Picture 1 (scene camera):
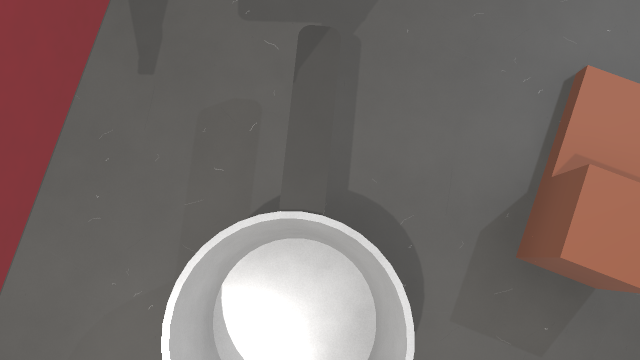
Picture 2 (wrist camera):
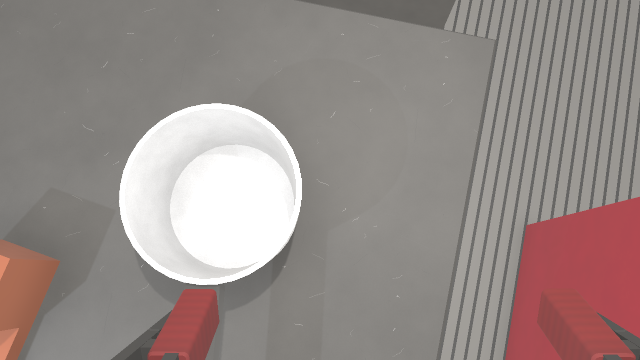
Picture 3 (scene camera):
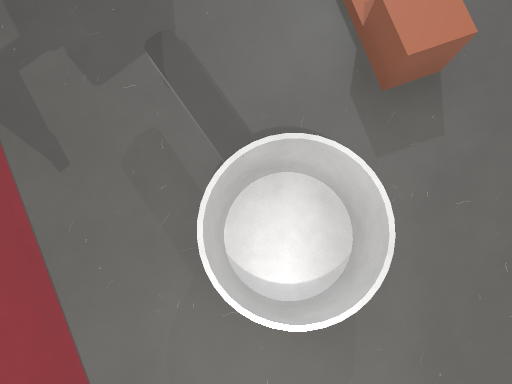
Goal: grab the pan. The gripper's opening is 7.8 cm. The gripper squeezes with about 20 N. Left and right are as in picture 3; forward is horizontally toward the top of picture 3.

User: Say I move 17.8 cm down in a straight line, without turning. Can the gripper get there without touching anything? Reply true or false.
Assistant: true
